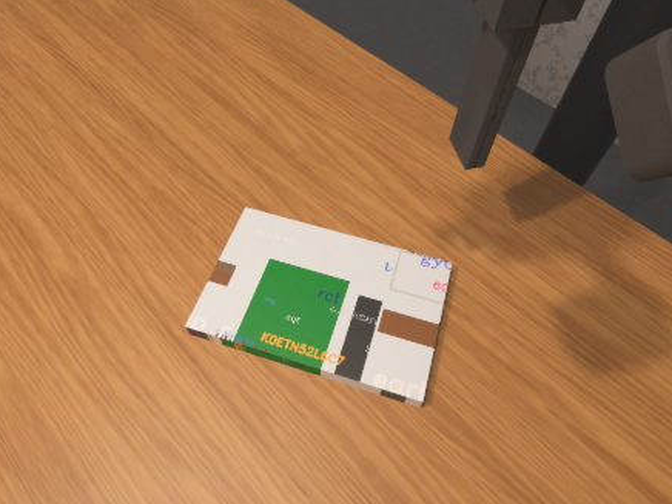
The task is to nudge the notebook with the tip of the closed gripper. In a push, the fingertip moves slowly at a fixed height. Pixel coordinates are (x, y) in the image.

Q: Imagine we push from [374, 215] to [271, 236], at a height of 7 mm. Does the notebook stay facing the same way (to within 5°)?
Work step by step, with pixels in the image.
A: In the image, it goes mostly left.
The center of mass is at [323, 297].
The push's line passes above the center of mass.
Pushing left, above the center of mass, turns it counterclockwise.
Answer: No
